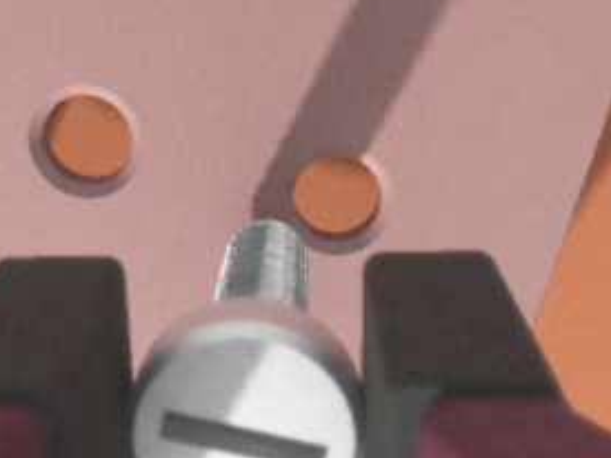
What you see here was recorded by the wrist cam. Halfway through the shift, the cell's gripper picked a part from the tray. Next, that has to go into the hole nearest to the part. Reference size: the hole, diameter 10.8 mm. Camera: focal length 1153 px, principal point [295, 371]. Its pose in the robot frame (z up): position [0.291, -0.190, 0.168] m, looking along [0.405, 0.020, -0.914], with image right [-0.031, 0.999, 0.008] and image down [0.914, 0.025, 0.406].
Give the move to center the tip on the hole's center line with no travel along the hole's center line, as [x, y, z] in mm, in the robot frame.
[-6.4, 8.4, 0.0]
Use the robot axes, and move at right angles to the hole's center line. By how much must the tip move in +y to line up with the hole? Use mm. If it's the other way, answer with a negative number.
8.4
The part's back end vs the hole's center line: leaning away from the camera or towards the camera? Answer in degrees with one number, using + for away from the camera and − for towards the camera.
-3
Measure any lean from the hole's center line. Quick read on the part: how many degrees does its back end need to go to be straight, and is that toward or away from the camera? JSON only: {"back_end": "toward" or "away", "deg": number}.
{"back_end": "away", "deg": 3}
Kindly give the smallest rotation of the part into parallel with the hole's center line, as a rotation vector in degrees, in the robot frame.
[-1, 3, 0]
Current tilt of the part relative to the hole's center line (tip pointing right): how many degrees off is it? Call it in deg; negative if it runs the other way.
1
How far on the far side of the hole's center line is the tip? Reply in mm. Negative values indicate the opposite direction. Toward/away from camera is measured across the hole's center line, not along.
5.7
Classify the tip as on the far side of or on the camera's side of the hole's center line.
Far side
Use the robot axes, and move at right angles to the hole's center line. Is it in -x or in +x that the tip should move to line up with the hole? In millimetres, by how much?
-x, 6.4 mm
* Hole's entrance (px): [337, 202]
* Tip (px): [267, 258]
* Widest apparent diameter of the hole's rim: 89 px
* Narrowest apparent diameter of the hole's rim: 86 px
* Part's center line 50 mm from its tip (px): [246, 422]
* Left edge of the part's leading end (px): [227, 260]
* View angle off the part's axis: 15°
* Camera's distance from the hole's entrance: 14.1 cm
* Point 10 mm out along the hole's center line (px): [341, 226]
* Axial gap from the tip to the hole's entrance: 3.1 mm
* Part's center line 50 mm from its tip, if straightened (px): [258, 453]
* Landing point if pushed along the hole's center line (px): [267, 250]
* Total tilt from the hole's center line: 3°
